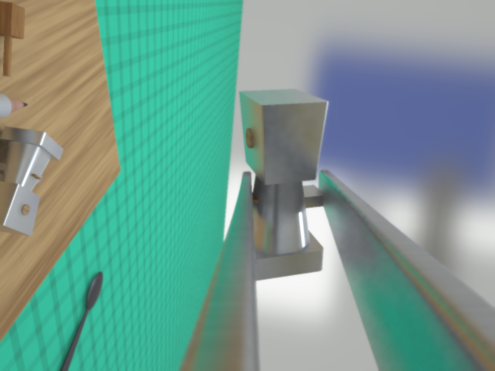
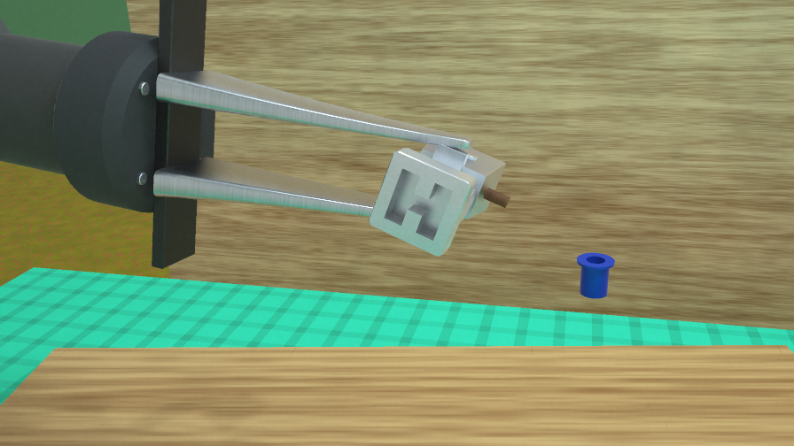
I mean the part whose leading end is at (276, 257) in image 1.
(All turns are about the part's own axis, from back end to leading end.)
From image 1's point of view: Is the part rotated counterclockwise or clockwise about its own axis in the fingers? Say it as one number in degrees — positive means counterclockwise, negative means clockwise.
14
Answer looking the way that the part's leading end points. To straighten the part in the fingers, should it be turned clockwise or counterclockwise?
Clockwise
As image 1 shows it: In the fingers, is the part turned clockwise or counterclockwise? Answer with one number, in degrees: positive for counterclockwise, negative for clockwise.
14
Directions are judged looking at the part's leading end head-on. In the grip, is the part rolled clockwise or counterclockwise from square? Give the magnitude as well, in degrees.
14° clockwise
